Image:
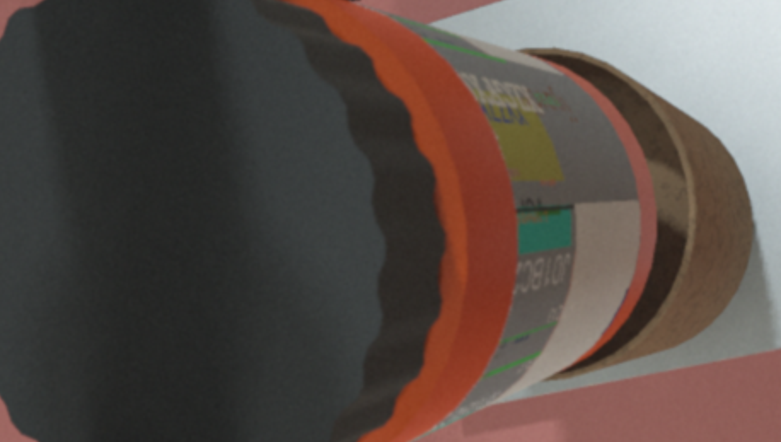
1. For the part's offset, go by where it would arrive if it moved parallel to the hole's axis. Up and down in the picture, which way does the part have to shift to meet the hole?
Up
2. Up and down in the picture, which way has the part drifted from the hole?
Down
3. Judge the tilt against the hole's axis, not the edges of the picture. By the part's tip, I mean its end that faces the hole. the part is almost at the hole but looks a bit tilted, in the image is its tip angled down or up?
its tip is angled up.
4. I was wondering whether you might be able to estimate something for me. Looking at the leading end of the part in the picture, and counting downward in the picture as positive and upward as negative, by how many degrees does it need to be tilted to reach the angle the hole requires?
+5°
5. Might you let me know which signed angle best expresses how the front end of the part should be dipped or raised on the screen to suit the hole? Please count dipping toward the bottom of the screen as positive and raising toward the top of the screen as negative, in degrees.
+5°
